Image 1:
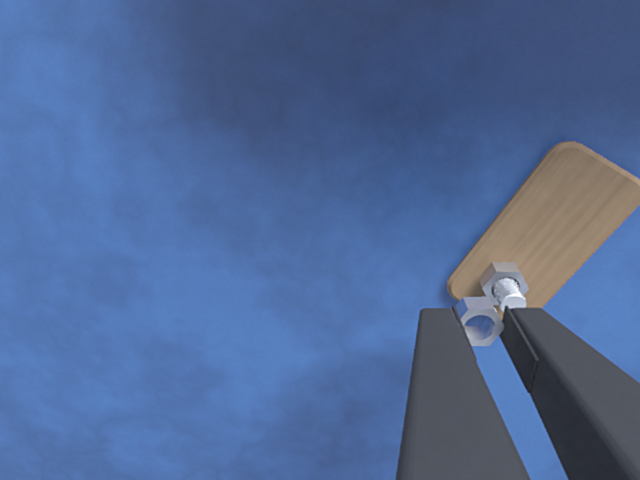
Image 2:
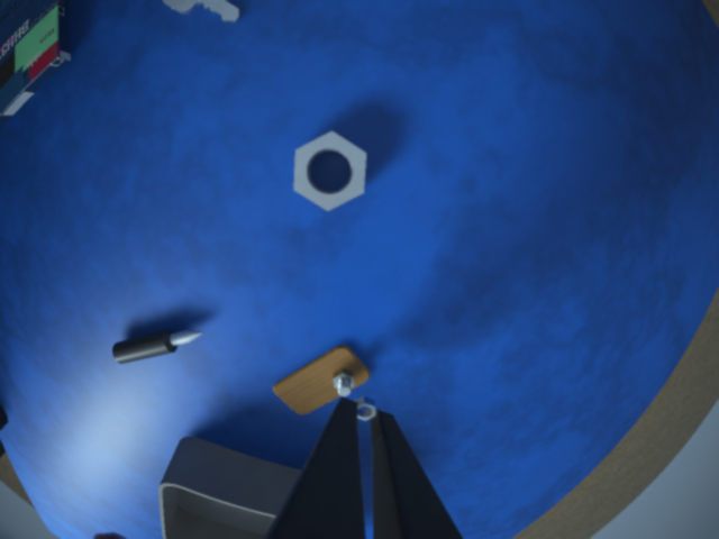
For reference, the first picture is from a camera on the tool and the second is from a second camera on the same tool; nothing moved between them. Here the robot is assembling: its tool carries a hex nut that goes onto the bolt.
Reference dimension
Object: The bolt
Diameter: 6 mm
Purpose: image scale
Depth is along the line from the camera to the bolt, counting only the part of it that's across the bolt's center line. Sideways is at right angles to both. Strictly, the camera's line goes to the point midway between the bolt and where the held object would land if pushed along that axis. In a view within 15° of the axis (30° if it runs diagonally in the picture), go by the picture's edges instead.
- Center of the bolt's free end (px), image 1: (513, 305)
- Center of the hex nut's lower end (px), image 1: (472, 314)
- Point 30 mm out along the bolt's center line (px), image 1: (560, 402)
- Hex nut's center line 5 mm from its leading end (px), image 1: (479, 327)
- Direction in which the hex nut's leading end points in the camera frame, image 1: [0.02, -0.44, 0.90]
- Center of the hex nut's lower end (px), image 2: (364, 404)
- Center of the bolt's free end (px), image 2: (344, 391)
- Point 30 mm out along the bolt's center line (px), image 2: (347, 439)
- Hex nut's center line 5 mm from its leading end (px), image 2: (364, 411)
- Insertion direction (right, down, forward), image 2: [-0.07, -0.31, 0.95]
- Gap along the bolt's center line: 4 mm
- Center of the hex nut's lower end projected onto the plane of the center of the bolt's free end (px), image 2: (363, 398)
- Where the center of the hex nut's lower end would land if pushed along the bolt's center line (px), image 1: (469, 302)

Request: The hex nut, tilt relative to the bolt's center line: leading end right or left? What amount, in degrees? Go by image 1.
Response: Left, 3°

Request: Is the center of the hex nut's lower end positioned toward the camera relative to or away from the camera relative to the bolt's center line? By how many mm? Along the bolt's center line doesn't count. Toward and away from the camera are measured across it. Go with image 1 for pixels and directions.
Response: Toward, 5 mm

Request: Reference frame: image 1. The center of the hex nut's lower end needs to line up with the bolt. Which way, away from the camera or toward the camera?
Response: Away

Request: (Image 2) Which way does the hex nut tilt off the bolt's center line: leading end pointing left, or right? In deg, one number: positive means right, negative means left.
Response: 3

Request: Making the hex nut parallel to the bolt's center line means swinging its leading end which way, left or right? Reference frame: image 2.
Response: Left
